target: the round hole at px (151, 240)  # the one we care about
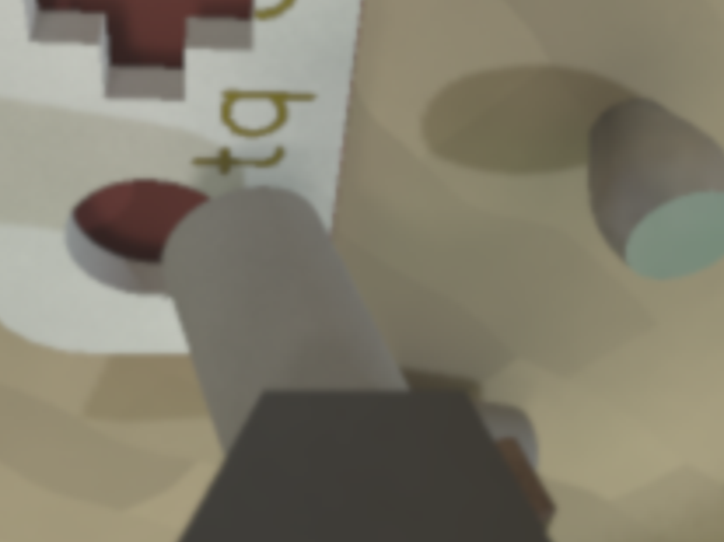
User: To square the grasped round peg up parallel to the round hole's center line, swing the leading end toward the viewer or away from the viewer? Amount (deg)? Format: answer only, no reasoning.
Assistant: Toward, 3°

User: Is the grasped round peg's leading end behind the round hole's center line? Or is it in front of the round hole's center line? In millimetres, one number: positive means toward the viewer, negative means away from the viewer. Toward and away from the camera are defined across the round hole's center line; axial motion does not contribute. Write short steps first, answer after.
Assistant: Leading end at (244, 250), round hole at (151, 240)
Gap along the axis ≈ 10.1 mm
Pushed straight in, it lands at (243, 193)
Its miss has a component of 50.6 px toward the viewer
Scale that way ≈ 5.4 px/mm
Offset = 50.6 / 5.4 = 9.4 mm
Final answer: +9.4

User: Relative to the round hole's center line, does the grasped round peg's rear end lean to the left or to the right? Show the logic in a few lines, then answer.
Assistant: Leading end at (244, 250)
20 mm back along its center line: (296, 374)
If it were straight, that would be at (245, 385)
The difference has a component of 50.4 px to the right
At about 9.28 px/mm, that's 50.4 / 9.28 = 5.4 mm
Its rear end leans asin(5.4 / 20) = 16° that way, so its leading end points to the left
Final answer: Right
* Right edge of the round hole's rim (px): (236, 243)
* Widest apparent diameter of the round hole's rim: 172 px
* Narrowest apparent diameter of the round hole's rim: 116 px
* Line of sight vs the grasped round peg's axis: 47°
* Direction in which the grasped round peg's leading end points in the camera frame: [-0.36, -0.64, 0.68]
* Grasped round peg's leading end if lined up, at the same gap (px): (146, 298)
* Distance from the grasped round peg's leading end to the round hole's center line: 15.0 mm
